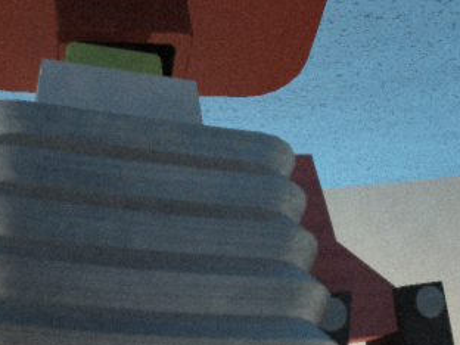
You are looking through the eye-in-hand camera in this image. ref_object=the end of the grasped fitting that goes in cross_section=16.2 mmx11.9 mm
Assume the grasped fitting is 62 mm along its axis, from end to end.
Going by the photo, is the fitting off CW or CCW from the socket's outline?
It's off 9.4° CW.

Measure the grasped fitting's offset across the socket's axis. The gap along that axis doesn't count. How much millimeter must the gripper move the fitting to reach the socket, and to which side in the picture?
2.6 mm to the right

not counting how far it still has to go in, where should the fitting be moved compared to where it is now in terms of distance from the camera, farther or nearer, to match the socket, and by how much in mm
farther, 2.1 mm

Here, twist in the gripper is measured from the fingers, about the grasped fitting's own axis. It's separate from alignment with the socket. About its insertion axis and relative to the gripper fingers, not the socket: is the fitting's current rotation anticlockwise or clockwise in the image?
clockwise

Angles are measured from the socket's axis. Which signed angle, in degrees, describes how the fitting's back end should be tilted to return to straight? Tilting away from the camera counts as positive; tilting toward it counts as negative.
+2.3°

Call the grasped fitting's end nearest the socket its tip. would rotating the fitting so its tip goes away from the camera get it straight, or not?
no

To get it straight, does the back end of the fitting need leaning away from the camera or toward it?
Away from the camera
